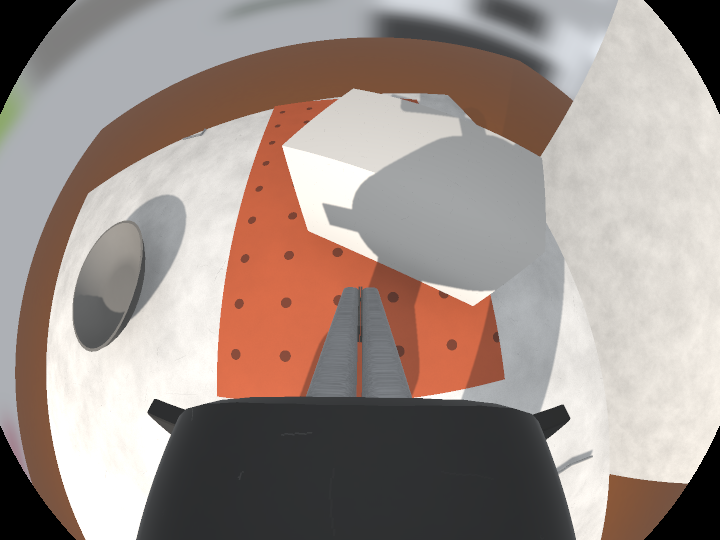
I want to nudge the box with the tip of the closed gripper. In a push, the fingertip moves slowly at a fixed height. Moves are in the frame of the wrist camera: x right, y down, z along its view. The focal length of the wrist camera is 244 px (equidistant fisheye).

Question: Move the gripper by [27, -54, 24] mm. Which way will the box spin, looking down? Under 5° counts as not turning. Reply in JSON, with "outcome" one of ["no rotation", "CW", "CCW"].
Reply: {"outcome": "no rotation"}

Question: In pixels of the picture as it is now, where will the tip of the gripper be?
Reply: [407, 194]
